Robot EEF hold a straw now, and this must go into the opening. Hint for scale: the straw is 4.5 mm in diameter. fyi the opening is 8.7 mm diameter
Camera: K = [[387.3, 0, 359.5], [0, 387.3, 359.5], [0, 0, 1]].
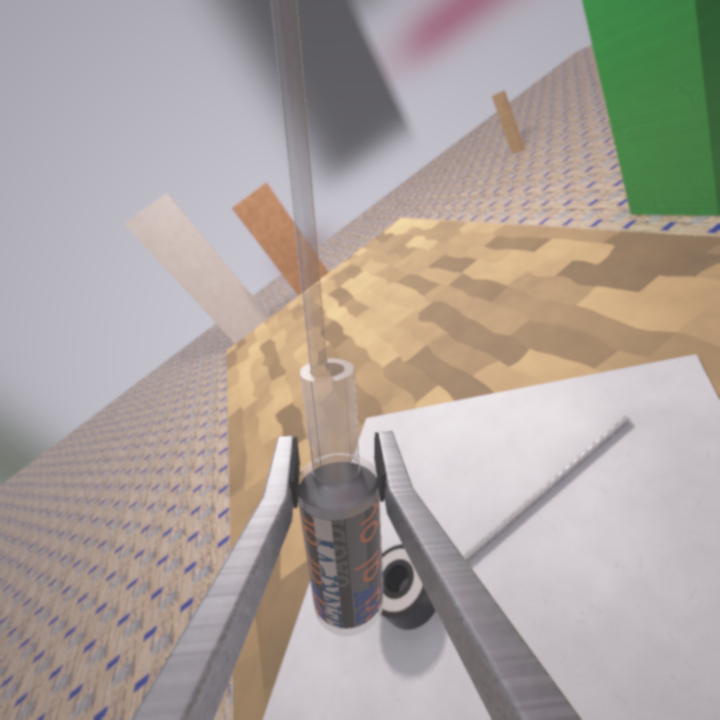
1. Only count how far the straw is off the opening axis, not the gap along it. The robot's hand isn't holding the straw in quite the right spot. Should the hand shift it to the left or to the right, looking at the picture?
It should shift it to the right.
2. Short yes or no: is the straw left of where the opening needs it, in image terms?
Yes
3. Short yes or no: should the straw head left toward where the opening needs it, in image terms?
No
